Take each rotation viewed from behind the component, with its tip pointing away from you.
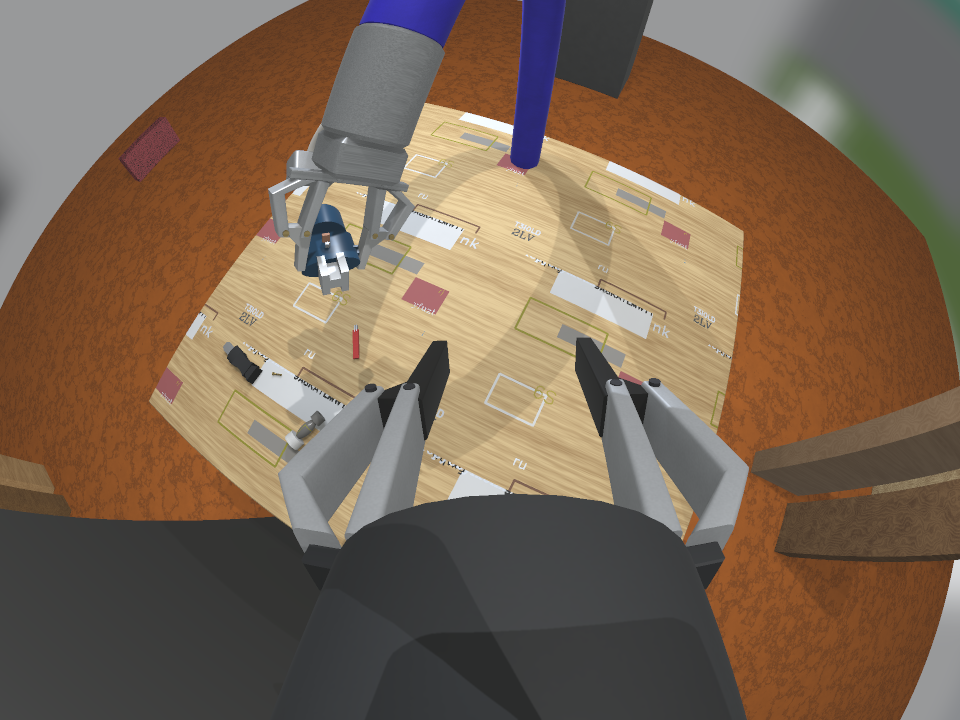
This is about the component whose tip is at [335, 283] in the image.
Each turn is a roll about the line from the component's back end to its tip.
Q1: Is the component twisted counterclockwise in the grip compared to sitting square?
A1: No
